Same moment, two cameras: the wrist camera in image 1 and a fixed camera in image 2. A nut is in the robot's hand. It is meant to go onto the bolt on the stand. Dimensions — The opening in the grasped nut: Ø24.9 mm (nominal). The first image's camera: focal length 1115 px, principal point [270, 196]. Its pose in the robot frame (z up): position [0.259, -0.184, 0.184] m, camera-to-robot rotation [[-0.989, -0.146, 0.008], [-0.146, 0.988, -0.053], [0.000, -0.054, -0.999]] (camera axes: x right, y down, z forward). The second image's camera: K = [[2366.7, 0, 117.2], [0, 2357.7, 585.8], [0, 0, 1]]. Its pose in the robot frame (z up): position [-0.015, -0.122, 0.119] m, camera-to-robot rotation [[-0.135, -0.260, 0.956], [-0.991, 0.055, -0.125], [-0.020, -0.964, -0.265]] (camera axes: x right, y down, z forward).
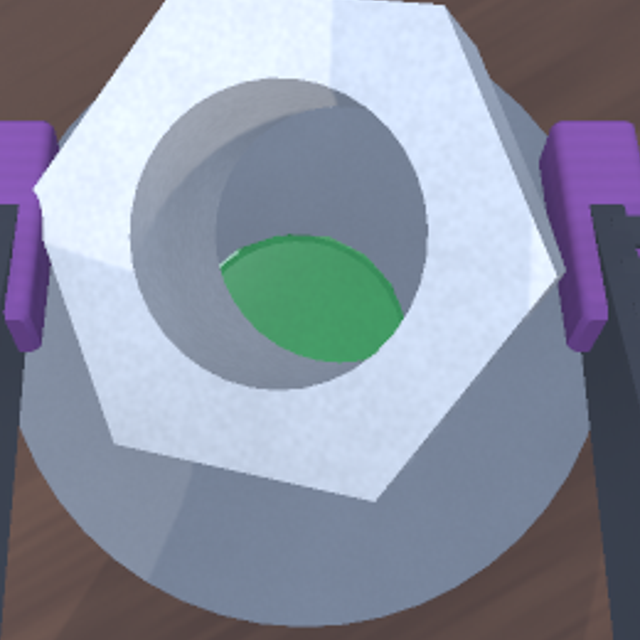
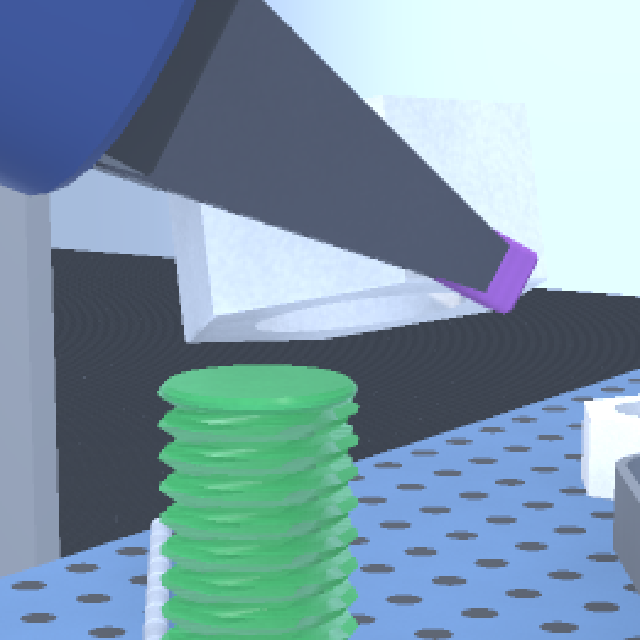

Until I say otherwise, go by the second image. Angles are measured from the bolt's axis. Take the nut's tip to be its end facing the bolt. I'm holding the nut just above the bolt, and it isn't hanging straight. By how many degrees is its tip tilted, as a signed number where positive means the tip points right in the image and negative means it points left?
7°
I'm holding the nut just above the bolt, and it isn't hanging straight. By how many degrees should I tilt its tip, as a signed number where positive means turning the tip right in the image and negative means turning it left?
-7°
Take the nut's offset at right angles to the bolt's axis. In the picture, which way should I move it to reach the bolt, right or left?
left
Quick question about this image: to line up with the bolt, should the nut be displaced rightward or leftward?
It should be displaced leftward.
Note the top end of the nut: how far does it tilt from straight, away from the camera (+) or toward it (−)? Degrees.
16°
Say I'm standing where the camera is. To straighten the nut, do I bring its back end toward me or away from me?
Toward
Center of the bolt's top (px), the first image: [297, 346]
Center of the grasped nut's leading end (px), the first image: [335, 233]
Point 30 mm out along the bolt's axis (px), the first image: [307, 378]
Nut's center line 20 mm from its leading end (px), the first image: [274, 233]
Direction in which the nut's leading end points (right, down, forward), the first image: [0.30, 0.03, 0.95]
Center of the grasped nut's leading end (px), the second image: [361, 313]
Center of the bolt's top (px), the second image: [258, 381]
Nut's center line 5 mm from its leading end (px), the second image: [355, 270]
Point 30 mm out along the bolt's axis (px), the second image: [257, 122]
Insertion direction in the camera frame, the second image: [0.02, 0.96, 0.27]
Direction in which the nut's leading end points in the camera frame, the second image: [0.12, 0.99, -0.02]
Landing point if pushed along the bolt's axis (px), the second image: [360, 379]
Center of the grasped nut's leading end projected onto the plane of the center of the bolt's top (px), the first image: [331, 235]
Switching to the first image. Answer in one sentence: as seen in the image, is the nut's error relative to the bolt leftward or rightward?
Its error is rightward.
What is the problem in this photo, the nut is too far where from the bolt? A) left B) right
B
